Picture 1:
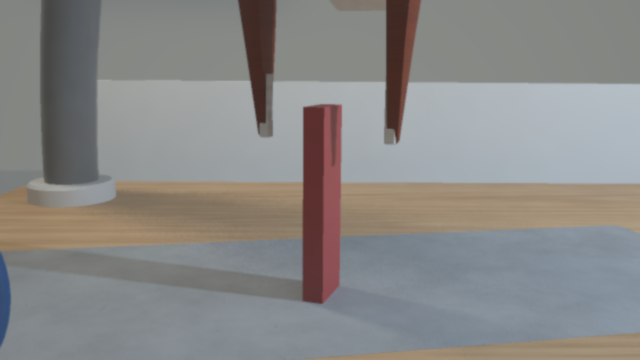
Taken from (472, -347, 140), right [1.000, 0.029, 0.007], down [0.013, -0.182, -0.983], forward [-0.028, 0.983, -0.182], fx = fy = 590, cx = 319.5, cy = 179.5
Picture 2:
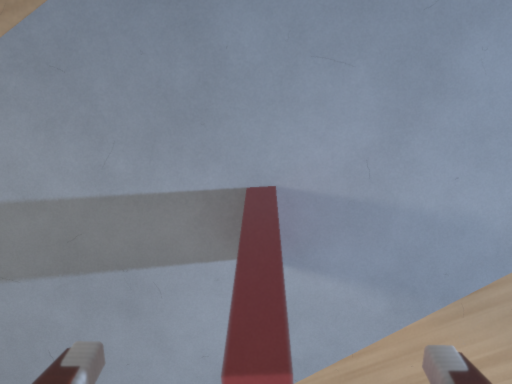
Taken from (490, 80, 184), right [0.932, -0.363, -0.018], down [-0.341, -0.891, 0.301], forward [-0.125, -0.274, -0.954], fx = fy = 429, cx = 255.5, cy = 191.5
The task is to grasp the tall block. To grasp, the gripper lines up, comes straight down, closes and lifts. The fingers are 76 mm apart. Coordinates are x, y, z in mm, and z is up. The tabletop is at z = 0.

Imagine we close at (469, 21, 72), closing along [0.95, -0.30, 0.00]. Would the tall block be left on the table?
No.
